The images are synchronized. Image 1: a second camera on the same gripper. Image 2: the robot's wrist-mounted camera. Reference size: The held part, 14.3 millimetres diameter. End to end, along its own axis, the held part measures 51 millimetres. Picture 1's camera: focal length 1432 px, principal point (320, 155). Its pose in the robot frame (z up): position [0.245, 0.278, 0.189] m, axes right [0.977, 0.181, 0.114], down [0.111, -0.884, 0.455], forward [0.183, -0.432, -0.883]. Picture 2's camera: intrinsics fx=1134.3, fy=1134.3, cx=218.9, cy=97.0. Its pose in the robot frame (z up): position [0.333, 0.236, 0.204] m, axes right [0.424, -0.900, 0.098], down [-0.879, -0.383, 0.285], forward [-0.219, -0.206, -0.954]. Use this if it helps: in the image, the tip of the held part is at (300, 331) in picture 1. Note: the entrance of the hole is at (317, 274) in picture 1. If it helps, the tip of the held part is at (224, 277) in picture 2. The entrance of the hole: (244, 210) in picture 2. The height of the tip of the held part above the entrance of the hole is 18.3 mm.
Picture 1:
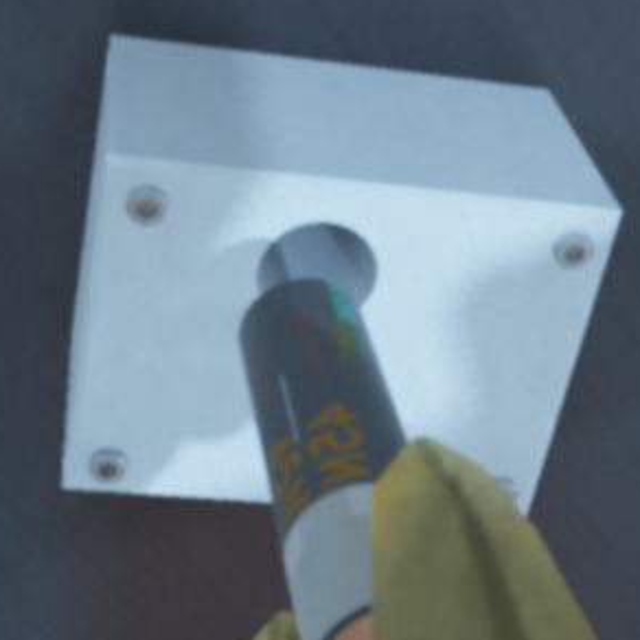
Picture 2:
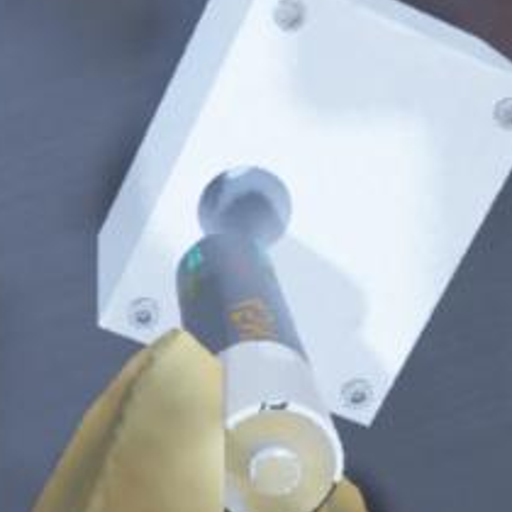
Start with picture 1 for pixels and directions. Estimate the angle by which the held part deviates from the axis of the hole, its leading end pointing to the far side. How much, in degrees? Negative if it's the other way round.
0
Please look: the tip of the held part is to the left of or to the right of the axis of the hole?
left
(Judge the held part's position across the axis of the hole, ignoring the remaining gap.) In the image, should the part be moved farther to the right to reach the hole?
Yes
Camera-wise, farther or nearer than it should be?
Nearer
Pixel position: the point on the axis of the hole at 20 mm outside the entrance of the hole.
(337, 368)
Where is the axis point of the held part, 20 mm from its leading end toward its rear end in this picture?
(332, 440)
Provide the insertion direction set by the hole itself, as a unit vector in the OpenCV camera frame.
[-0.11, -0.45, 0.88]
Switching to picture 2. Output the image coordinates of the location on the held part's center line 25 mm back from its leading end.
(244, 356)
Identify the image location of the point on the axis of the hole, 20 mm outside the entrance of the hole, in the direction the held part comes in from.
(261, 263)
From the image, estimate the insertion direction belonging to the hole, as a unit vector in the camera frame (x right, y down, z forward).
[-0.10, -0.28, 0.95]
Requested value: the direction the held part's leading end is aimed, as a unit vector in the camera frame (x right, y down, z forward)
[-0.10, -0.23, 0.97]
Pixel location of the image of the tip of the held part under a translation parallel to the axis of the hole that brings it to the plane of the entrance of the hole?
(212, 227)
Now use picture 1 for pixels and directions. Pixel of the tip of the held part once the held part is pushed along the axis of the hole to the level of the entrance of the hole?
(285, 247)
